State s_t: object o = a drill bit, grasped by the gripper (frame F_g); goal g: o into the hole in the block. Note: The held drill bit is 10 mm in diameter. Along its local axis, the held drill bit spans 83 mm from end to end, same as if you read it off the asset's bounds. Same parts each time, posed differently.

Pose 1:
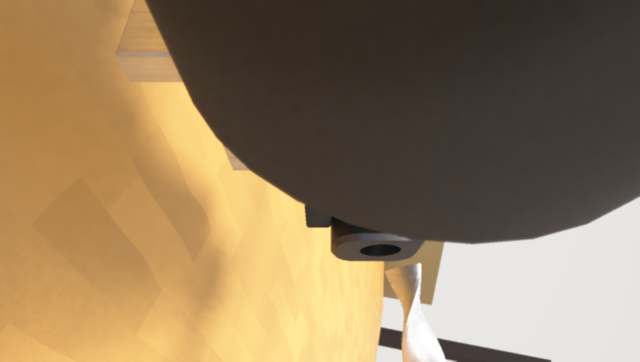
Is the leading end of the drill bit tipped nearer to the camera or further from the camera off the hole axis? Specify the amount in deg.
nearer, 4 degrees
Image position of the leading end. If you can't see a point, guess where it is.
[402, 267]
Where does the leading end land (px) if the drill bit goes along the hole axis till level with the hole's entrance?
[400, 250]

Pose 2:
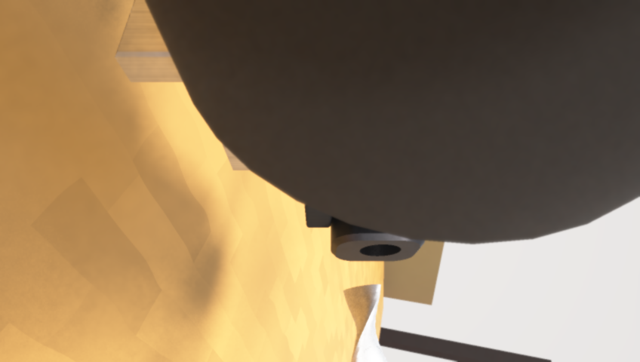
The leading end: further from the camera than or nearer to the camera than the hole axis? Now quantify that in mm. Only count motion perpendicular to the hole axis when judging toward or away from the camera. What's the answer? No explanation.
nearer, 4.9 mm
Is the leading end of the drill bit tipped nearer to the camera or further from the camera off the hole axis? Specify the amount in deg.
further, 4 degrees
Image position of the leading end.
[361, 288]
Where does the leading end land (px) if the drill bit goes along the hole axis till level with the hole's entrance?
[359, 246]

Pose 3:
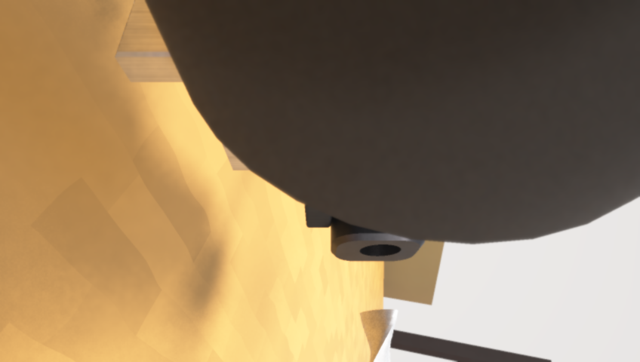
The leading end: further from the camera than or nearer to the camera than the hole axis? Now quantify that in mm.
nearer, 1.6 mm
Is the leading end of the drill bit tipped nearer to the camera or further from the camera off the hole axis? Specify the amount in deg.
further, 8 degrees
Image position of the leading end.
[378, 312]
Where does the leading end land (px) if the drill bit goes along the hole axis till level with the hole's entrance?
[373, 249]

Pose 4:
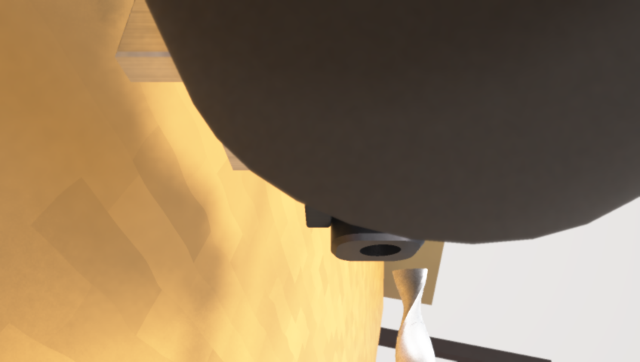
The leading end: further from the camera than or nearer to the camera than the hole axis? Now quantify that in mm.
further, 7.5 mm
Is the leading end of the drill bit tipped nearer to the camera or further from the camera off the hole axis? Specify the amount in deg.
nearer, 3 degrees
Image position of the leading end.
[409, 270]
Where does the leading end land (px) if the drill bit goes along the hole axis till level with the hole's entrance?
[407, 256]

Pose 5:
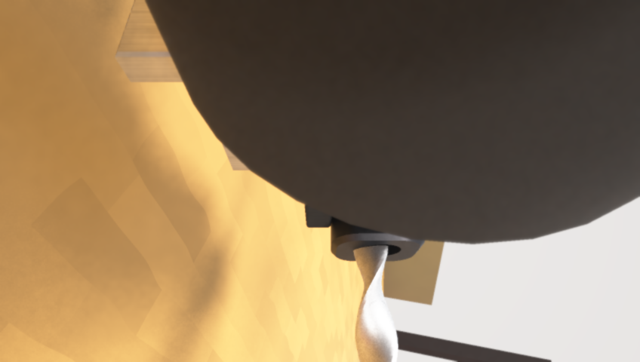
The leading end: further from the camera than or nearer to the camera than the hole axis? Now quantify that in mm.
nearer, 2.5 mm
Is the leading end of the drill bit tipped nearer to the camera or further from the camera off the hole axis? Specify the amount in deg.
0 degrees
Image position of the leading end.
[370, 248]
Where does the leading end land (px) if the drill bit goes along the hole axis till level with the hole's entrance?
[370, 248]

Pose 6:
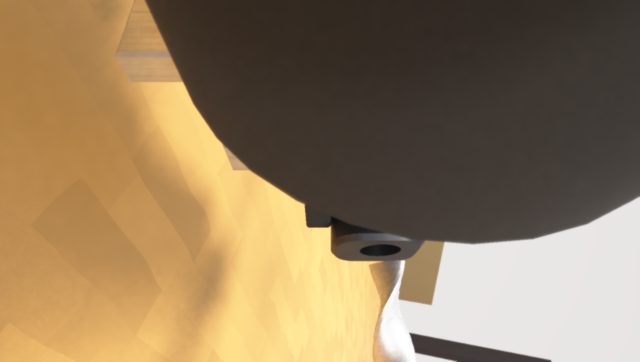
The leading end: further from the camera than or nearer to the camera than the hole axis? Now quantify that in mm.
nearer, 1.4 mm
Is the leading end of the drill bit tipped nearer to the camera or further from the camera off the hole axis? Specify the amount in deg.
0 degrees
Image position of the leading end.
[386, 263]
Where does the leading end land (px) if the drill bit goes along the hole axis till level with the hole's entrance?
[385, 248]
